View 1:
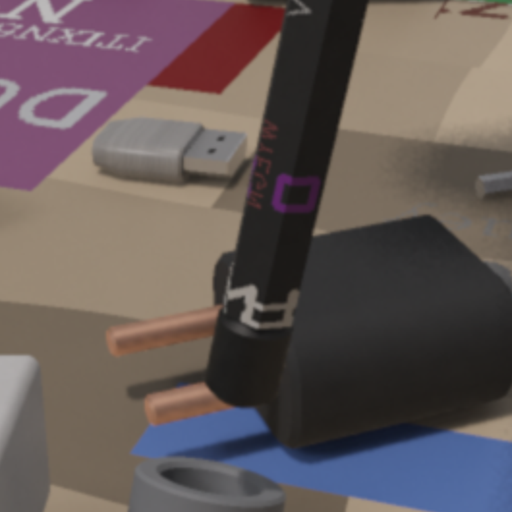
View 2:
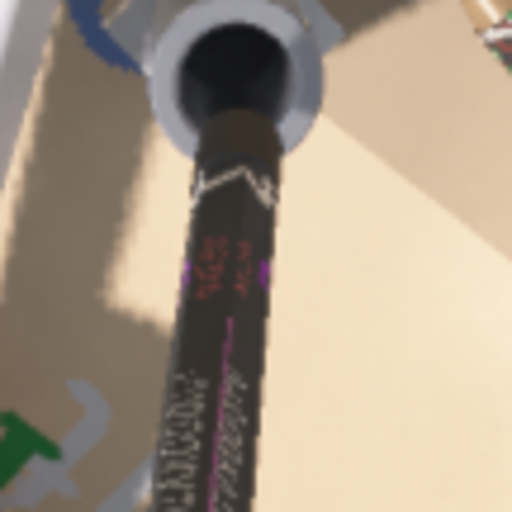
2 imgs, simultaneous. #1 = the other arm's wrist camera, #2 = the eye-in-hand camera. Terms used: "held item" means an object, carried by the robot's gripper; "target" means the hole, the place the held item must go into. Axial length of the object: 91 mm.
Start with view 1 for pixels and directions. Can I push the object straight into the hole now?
Not yet. Tilt the object's back end 18° away from the camera, pivoting on its leading end. Shift the object 1.1 mm left and 2.8 mm away from the camera. Then guide it straight in.
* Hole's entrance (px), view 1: (211, 478)
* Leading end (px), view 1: (239, 394)
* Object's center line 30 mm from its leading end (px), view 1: (305, 96)
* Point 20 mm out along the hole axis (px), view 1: (248, 284)
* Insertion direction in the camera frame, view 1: [-0.19, 0.96, 0.23]
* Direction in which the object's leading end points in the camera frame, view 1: [-0.21, 0.84, 0.51]
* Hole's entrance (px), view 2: (237, 85)
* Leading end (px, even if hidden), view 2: (240, 143)
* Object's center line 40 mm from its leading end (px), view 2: (208, 431)
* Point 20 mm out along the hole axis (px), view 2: (247, 131)
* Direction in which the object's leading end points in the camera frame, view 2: [0.09, -0.71, 0.70]
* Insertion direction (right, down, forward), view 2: [0.00, -0.47, 0.88]
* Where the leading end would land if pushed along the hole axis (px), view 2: (236, 120)
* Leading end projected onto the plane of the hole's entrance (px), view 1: (221, 487)
